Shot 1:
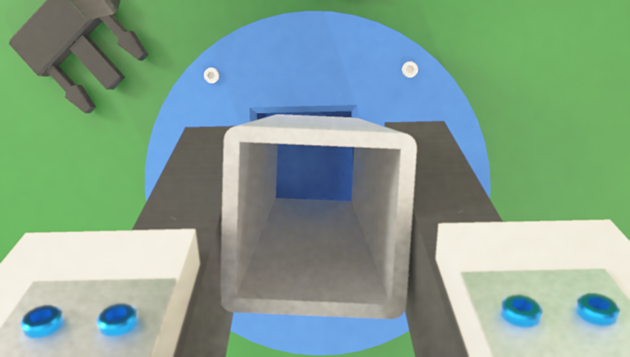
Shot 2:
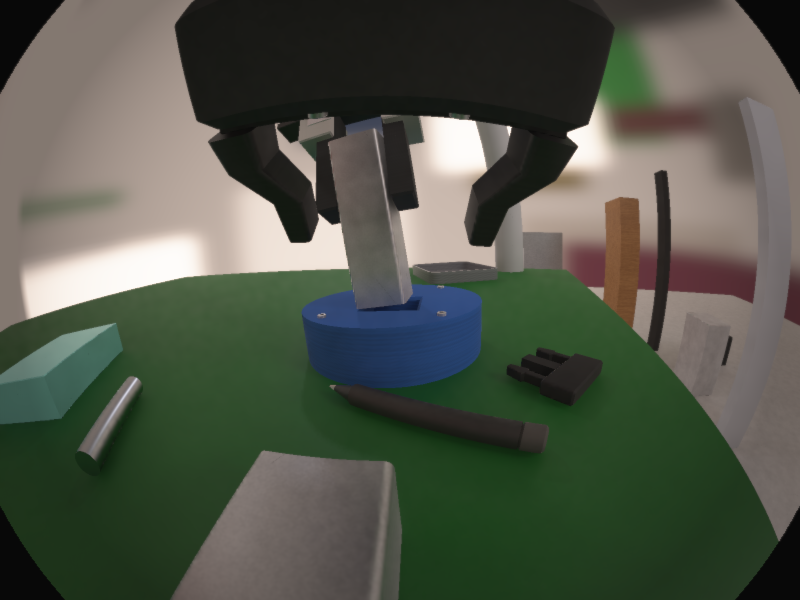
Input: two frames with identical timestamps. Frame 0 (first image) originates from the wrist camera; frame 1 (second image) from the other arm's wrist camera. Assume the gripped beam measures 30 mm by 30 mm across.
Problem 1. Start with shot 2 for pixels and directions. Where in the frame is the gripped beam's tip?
x=386, y=300

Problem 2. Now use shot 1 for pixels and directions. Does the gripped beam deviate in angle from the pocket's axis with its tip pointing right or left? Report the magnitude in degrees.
Left, 6°

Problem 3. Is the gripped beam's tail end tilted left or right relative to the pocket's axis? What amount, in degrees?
Right, 6°

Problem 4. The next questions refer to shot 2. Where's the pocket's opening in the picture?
x=392, y=303

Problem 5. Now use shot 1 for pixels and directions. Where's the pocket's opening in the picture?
x=304, y=160

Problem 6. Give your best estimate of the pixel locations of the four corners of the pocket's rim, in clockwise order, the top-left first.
x=255, y=113, x=351, y=111, x=352, y=207, x=258, y=207

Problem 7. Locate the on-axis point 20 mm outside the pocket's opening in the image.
x=296, y=166

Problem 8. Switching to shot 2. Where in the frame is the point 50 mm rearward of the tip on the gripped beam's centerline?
x=372, y=220

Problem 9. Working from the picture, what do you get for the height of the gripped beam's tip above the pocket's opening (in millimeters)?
2 mm

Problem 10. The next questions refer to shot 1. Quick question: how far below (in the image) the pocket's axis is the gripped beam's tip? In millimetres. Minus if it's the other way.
0

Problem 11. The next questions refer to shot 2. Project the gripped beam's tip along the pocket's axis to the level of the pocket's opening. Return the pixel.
x=386, y=303

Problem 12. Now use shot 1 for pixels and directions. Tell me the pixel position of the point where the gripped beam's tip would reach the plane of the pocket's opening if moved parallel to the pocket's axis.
x=315, y=161

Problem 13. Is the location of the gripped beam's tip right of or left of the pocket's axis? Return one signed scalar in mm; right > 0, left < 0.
4

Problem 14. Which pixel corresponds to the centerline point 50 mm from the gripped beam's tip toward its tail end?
x=315, y=181

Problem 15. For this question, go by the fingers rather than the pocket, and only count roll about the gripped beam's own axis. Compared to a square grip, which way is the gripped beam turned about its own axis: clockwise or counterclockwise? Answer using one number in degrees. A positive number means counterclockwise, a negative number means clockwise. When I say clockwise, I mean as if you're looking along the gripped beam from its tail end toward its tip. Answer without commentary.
-4

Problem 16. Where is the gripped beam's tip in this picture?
x=315, y=161

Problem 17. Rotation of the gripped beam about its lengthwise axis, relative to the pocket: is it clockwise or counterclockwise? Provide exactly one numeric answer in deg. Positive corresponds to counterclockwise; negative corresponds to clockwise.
-4

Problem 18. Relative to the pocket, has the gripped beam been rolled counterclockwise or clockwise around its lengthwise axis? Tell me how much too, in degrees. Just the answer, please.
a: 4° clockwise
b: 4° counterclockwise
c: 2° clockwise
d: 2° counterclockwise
a

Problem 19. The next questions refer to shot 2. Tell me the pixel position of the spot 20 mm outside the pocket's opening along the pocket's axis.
x=390, y=271
